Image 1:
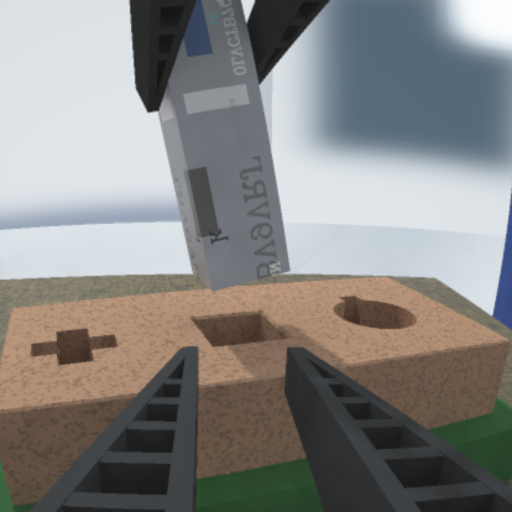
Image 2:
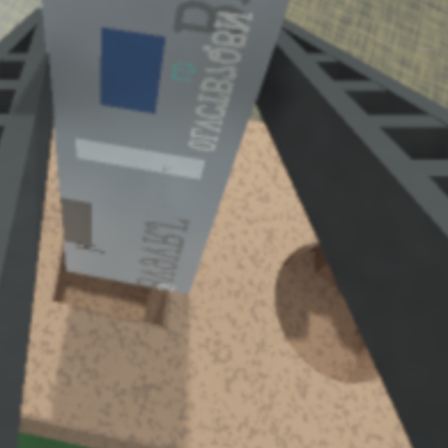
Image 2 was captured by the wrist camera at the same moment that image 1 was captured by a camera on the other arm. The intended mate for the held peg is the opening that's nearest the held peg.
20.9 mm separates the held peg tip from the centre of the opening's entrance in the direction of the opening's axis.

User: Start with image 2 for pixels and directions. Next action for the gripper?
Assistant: Swing the held peg's tail end 10.5° to the right and 3.7° toward the bottom of the picture, pivoting on its tip. Shift the held peg 2 mm toward the bottom of the picture. Then slide it straight in.

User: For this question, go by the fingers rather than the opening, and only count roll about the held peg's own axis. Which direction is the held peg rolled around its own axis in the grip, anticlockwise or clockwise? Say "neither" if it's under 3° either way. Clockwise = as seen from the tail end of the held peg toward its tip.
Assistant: Clockwise
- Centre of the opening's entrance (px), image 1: [239, 327]
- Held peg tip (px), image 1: [238, 271]
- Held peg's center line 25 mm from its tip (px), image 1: [226, 204]
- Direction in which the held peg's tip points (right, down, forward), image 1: [0.20, 0.88, 0.43]
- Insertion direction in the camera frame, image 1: [0.00, 0.91, 0.42]
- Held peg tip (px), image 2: [136, 224]
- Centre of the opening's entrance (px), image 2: [117, 256]
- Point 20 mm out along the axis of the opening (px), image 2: [134, 233]
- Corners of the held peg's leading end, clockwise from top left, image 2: [90, 161], [201, 180], [189, 294], [66, 270]
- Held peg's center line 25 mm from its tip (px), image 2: [142, 178]
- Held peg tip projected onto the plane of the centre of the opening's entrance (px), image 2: [118, 249]
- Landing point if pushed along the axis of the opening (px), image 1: [237, 325]
